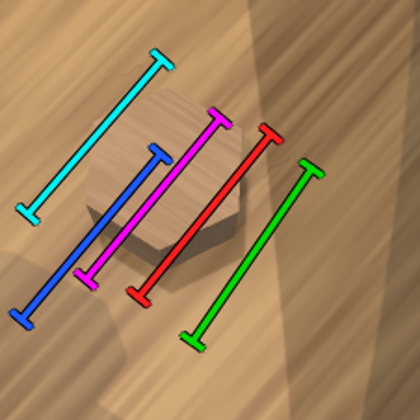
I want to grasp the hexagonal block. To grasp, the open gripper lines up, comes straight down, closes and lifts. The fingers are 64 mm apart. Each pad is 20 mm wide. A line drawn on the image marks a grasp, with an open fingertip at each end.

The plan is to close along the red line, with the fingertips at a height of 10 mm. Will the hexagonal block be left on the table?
No.
